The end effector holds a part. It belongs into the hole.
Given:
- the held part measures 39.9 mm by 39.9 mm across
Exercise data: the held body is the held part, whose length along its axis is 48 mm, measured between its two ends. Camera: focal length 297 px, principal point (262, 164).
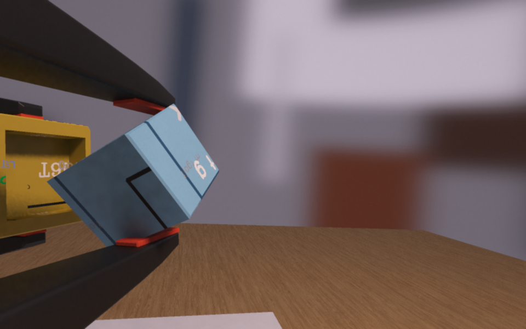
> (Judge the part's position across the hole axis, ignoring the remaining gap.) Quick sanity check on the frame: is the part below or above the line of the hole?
Below
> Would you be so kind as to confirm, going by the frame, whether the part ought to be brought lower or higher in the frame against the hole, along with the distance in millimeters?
Higher, 10 mm
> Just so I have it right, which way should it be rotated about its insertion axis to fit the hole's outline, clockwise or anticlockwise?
Clockwise
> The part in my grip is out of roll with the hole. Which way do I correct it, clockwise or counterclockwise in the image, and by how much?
Clockwise, by 28°.
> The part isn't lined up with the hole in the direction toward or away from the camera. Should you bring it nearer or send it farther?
Nearer
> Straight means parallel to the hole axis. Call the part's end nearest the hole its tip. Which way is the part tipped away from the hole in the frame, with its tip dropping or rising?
dropping
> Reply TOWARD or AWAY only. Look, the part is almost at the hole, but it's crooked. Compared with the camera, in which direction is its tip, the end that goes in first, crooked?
AWAY
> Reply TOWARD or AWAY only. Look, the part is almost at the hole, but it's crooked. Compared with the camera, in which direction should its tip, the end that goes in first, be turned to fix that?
TOWARD
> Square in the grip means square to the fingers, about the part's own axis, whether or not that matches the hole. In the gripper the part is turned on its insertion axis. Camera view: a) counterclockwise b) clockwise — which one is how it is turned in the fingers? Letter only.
a
